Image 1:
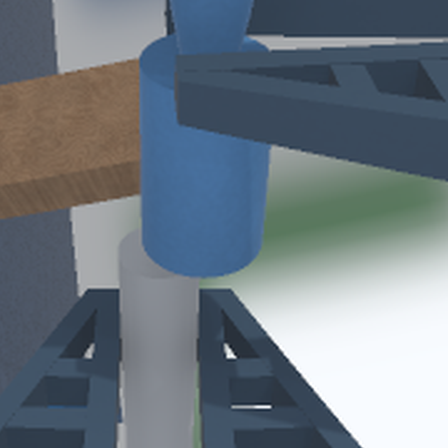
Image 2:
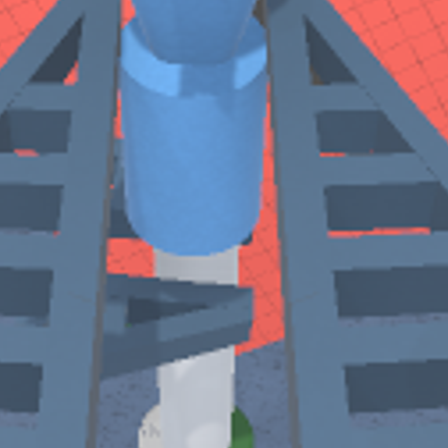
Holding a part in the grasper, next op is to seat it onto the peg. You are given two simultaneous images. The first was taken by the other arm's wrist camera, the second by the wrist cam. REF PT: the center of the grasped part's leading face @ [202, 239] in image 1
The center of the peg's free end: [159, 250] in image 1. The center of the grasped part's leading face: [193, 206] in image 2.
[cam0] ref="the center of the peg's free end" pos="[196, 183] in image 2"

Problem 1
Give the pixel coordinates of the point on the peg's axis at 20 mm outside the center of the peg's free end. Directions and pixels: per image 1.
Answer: [159, 111]
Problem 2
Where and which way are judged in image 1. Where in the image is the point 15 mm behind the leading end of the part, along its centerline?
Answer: [205, 135]
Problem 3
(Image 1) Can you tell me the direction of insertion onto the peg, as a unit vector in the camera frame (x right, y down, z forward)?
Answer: [0.00, 0.89, 0.46]
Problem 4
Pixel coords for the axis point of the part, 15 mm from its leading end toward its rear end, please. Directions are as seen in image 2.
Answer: [193, 113]
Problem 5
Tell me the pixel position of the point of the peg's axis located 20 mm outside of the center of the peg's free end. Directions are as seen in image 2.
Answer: [196, 57]
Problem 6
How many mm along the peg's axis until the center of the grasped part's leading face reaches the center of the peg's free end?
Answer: 1.9 mm
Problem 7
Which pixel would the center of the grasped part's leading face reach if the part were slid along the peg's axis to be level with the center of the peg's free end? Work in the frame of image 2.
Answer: [193, 217]
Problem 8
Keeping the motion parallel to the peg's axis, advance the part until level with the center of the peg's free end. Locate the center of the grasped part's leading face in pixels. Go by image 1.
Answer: [201, 251]
